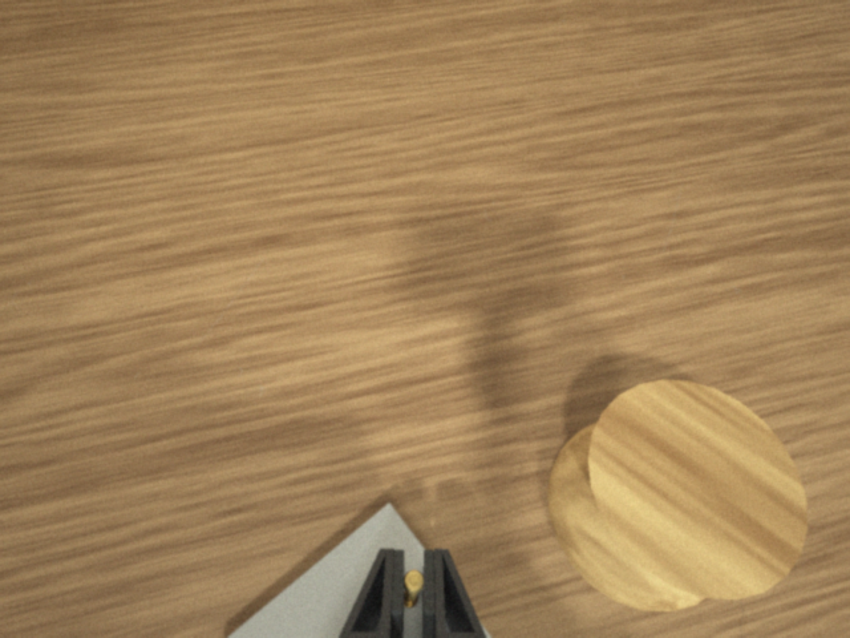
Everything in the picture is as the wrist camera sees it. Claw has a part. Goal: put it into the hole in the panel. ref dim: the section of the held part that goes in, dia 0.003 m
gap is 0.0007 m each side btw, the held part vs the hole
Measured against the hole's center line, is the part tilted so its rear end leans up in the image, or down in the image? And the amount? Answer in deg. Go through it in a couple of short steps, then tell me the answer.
Bottom at (408, 601)
10 mm back along its center line: (411, 591)
If it were straight, that would be at (408, 599)
The difference has a component of 8.4 px up in the image
At about 4.71 px/mm, that's 8.4 / 4.71 = 1.8 mm
Its rear end leans asin(1.8 / 10) = 10° that way, so its bottom points down in the image
Answer: up, 10°
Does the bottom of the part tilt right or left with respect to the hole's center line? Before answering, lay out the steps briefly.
Bottom at (408, 601)
10 mm back along its center line: (411, 591)
If it were straight, that would be at (408, 599)
The difference has a component of 2.6 px right
At about 4.18 px/mm, that's 2.6 / 4.18 = 0.6 mm
Its rear end leans asin(0.6 / 10) = 3° that way, so its bottom points left
Answer: left
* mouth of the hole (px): (409, 598)
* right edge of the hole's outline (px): (418, 598)
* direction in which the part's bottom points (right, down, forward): [-0.09, 0.64, 0.76]
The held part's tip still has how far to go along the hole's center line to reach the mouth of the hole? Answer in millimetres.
Hard to tell from nearly end-on: about 0 to 13 mm. A look from the side would help.
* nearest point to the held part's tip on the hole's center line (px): (410, 598)
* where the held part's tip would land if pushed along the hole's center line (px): (408, 601)
